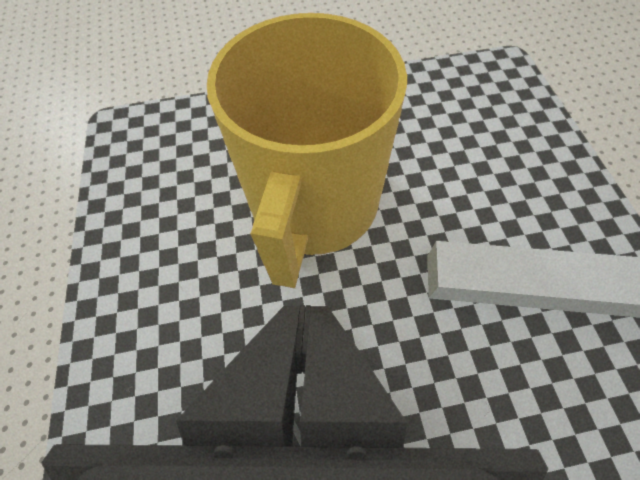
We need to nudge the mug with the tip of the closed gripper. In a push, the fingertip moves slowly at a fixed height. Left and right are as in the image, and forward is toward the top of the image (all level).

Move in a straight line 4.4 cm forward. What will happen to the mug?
It slides along with almost no turn.
